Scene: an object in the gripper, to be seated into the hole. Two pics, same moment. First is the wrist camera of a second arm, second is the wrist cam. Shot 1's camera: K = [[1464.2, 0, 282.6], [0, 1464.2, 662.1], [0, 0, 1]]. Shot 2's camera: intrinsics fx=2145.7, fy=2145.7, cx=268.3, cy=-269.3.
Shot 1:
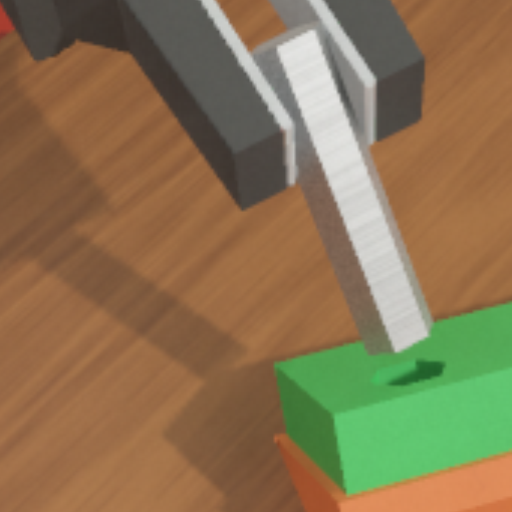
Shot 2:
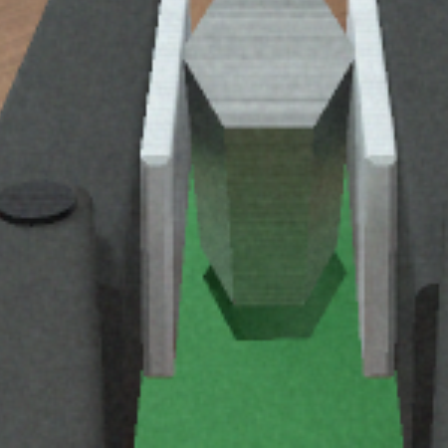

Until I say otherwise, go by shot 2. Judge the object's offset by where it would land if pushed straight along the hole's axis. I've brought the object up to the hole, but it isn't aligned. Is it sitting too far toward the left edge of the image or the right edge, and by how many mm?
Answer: The right edge, 1 mm
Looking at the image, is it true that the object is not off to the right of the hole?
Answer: No
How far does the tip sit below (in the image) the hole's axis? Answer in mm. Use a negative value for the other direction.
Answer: -1
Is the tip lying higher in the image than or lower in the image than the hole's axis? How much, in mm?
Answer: higher, 1 mm
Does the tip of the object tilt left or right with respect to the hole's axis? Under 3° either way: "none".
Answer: left
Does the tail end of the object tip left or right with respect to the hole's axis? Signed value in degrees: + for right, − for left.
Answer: 13
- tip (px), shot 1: [400, 338]
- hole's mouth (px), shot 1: [408, 372]
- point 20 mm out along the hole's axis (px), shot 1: [391, 253]
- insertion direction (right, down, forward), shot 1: [0.18, 0.87, 0.46]
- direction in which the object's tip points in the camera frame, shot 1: [0.38, 0.79, 0.48]
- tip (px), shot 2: [268, 245]
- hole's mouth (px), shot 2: [274, 274]
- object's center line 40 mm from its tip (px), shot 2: [268, 99]
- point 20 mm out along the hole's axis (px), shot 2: [223, 211]
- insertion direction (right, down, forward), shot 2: [0.22, 0.48, 0.85]
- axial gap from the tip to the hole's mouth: 6 mm
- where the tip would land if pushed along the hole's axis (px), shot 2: [283, 264]
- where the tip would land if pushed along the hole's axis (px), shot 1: [405, 375]
